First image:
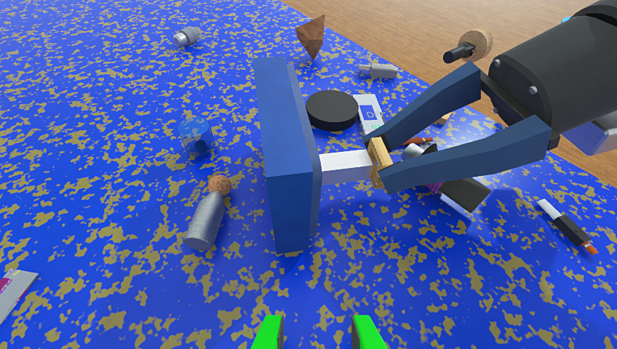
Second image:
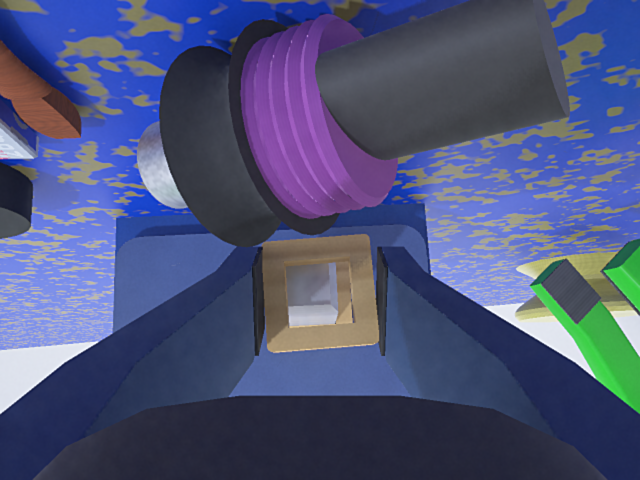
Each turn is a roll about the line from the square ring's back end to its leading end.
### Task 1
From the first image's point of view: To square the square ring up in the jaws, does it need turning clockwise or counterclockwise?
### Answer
Counterclockwise
